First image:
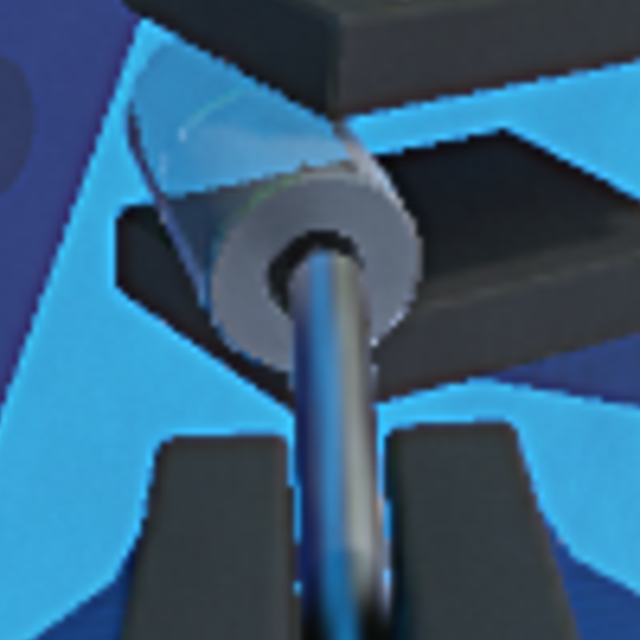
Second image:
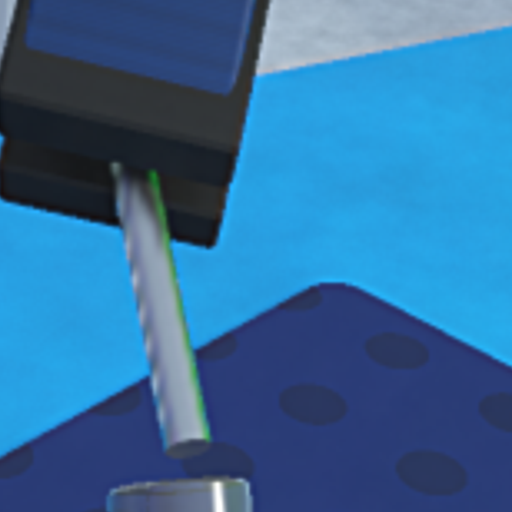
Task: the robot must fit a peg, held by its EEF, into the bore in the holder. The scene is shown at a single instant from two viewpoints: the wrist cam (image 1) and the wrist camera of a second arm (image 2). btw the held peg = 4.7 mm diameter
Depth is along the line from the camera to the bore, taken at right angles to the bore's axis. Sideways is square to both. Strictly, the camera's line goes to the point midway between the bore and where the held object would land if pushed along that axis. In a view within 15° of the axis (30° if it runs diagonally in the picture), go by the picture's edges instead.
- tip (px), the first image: [328, 285]
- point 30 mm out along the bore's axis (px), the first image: [465, 541]

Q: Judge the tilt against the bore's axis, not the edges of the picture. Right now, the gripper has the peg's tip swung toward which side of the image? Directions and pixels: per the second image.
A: Right

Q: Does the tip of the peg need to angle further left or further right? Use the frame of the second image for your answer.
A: Further left
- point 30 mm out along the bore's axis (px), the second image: [153, 180]
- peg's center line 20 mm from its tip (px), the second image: [152, 266]

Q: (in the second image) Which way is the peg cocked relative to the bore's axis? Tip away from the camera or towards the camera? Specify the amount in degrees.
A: 13° towards

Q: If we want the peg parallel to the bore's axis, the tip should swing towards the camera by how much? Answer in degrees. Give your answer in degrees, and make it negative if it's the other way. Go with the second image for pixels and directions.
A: -13
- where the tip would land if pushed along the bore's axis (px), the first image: [311, 257]
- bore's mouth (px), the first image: [315, 276]
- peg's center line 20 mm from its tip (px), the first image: [339, 491]
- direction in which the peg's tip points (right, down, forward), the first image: [-0.04, -0.67, 0.74]
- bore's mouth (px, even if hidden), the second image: [178, 487]
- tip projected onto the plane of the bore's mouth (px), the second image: [191, 486]
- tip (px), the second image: [188, 448]
